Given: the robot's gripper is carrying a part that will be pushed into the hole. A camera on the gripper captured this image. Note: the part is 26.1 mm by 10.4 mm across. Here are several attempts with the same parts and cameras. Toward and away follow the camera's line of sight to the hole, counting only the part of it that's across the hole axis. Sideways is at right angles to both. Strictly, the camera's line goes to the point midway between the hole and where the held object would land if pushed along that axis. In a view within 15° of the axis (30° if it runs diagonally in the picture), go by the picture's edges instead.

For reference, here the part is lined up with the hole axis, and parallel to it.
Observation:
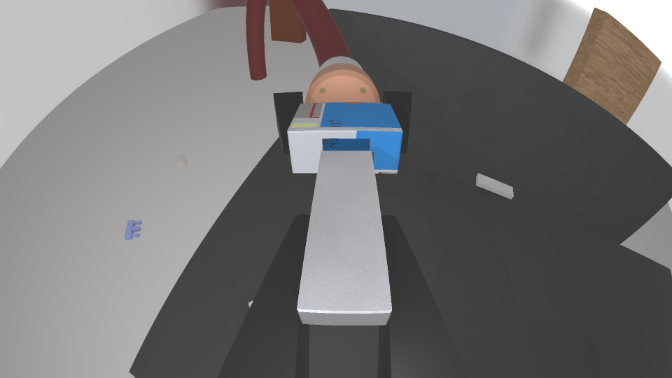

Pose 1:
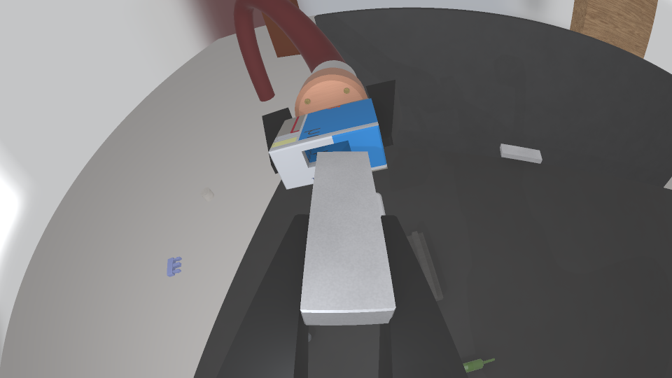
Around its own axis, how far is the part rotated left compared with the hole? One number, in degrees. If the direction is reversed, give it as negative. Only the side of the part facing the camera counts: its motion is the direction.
-15
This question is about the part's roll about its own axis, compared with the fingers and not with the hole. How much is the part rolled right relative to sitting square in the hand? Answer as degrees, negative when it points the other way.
0
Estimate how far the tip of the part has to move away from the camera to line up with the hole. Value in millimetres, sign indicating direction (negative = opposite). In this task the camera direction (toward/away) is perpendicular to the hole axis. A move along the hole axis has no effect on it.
3
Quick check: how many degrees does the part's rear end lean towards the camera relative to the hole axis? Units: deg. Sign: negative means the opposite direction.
1
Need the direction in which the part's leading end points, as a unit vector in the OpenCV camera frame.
[-0.01, -0.61, 0.79]

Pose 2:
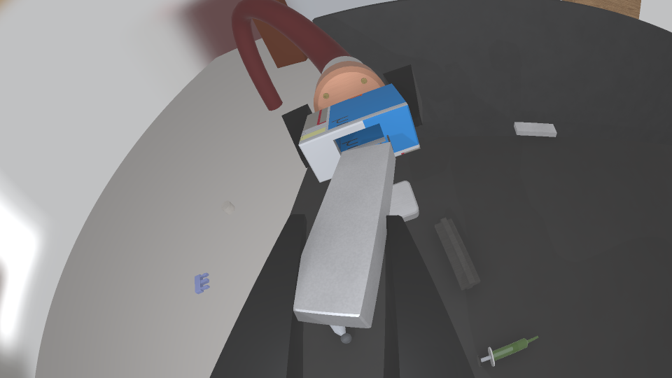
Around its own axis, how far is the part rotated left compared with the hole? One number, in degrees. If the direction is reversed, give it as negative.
-1
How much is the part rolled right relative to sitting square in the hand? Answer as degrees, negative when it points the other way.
-22
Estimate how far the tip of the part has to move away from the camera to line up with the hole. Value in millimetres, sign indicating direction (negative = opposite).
-3
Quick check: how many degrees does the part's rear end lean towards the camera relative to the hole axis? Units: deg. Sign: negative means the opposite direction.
-2
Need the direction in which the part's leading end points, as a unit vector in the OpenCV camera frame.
[0.23, -0.66, 0.72]

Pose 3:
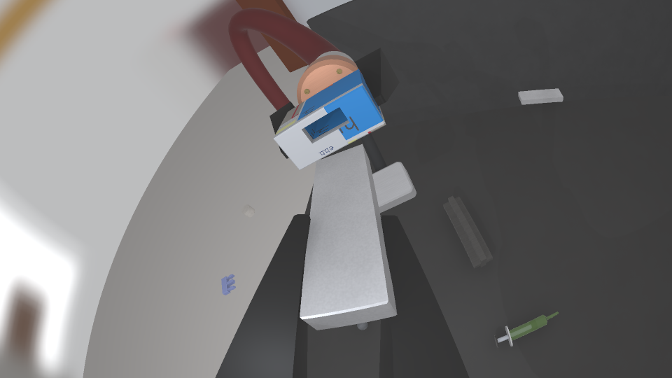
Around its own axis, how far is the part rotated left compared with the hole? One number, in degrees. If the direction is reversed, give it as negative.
-9
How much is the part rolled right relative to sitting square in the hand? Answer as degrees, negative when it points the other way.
-23
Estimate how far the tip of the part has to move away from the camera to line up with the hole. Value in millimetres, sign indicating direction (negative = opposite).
-7
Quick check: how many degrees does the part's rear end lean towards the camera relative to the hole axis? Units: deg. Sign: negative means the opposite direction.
1
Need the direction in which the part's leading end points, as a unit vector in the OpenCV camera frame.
[-0.01, -0.60, 0.80]

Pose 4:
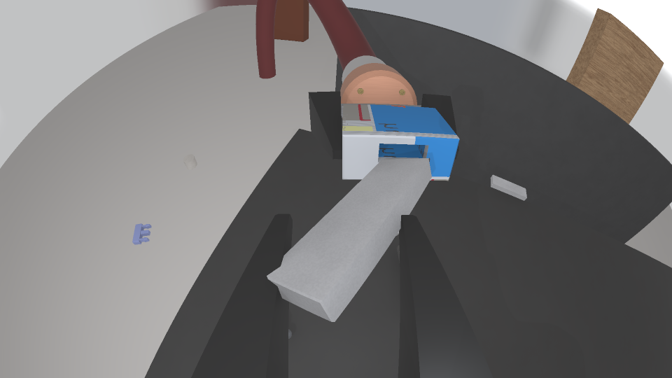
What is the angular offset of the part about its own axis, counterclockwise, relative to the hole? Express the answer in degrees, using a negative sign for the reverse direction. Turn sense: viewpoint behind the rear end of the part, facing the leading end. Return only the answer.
21
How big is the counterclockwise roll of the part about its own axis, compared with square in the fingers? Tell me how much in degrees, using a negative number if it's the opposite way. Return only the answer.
21
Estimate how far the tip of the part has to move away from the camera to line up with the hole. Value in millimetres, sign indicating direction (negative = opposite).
-2
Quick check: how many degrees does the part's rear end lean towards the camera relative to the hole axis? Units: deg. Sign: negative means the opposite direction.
15
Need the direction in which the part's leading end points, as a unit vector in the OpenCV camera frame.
[0.56, -0.51, 0.65]
